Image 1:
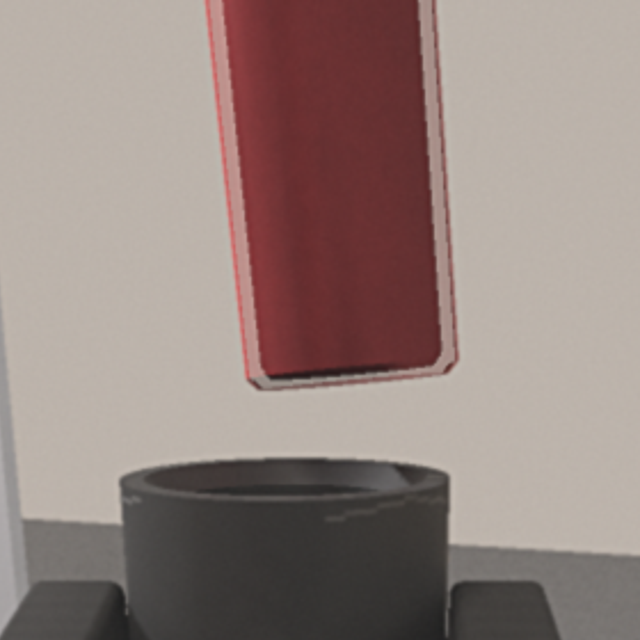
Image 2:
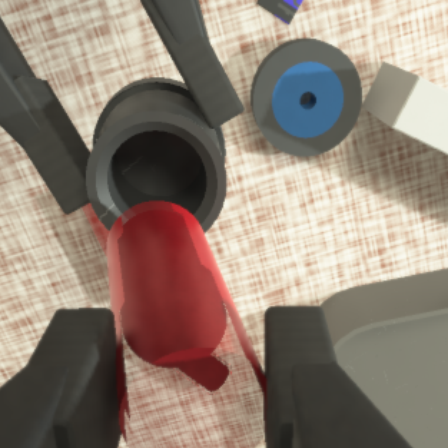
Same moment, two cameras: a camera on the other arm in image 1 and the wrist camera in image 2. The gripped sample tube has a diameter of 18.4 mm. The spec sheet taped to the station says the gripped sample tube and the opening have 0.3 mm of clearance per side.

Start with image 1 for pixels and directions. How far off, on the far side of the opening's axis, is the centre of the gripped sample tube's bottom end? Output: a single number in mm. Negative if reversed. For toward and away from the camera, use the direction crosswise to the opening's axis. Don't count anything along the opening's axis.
+8.3
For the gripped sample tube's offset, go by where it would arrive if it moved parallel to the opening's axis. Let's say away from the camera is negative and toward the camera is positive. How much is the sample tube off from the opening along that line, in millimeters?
-8.3 mm
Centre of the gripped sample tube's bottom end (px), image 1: (353, 382)
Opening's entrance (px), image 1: (286, 475)
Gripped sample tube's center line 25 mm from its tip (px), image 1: (325, 64)
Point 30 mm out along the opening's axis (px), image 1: (277, 59)
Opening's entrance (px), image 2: (157, 184)
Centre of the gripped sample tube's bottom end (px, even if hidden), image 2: (156, 247)
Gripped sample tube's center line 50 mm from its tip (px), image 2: (192, 391)
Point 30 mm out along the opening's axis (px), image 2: (152, 237)
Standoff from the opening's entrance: 6.9 mm
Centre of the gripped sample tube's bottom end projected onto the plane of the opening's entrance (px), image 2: (157, 234)
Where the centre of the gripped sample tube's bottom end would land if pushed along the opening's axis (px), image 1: (353, 463)
